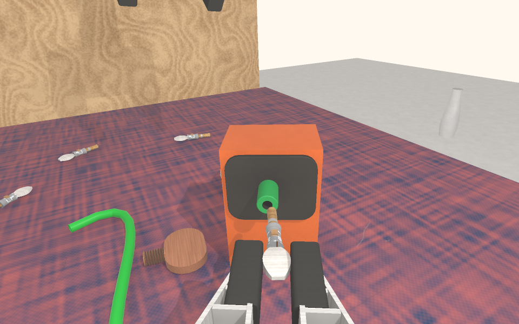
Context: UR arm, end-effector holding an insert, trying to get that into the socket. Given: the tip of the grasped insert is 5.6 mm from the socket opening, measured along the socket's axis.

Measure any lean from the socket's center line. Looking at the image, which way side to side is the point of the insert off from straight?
Left
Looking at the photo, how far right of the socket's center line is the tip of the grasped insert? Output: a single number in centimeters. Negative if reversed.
0.22
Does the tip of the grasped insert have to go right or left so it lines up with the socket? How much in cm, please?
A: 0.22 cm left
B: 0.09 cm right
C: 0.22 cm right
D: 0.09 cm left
A
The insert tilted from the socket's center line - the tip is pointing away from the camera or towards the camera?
away
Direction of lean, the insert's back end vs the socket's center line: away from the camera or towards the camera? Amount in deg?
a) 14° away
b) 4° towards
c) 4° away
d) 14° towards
b
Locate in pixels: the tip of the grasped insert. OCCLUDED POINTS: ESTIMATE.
[271, 210]
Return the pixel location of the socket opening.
[267, 205]
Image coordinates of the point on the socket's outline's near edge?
[267, 200]
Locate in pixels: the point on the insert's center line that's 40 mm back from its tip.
[277, 268]
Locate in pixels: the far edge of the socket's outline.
[267, 209]
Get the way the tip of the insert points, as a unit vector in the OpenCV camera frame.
[-0.02, -0.38, 0.93]
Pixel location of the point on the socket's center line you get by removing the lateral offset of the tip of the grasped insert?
[266, 211]
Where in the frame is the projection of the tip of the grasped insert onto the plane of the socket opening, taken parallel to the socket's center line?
[271, 204]
